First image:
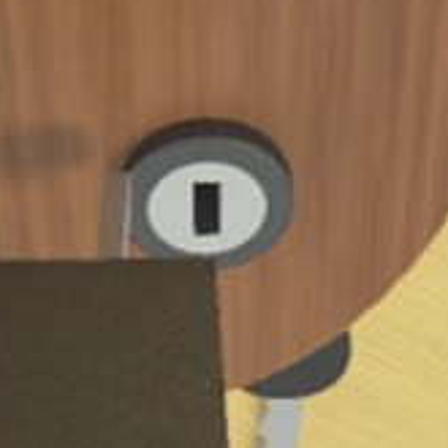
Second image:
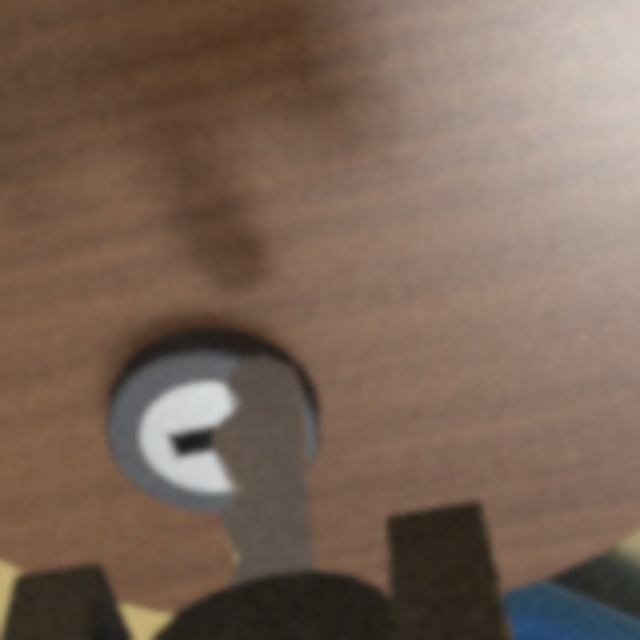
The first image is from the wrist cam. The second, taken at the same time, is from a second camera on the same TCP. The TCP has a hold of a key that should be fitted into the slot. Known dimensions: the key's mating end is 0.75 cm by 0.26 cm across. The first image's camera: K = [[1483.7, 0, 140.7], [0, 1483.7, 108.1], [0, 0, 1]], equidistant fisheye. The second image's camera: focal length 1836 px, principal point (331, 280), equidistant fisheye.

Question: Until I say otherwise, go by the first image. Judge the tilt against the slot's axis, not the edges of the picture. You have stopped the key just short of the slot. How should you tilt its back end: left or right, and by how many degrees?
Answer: Right, 2.3°
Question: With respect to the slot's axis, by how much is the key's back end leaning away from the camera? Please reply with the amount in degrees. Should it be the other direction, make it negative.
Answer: -4.4
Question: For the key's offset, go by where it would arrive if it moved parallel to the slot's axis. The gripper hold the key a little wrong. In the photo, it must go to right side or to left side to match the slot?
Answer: Right side
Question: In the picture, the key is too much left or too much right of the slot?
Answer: Too much left
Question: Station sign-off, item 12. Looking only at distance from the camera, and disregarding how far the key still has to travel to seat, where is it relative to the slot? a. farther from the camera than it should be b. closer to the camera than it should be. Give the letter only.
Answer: b
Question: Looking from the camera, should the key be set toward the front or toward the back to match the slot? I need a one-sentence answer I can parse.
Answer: It should be set toward the back.
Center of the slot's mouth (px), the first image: (206, 208)
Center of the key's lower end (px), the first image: (118, 184)
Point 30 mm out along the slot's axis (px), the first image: (219, 403)
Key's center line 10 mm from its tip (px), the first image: (114, 239)
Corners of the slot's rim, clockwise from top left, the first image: (192, 182), (220, 181), (220, 234), (193, 235)
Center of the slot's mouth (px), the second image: (212, 438)
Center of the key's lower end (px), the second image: (255, 370)
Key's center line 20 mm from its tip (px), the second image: (264, 517)
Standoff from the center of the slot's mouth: 0.38 cm
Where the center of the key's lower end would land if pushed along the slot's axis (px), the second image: (256, 344)
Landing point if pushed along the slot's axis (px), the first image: (118, 163)
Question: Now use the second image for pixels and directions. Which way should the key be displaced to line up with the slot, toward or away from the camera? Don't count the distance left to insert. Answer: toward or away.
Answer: away
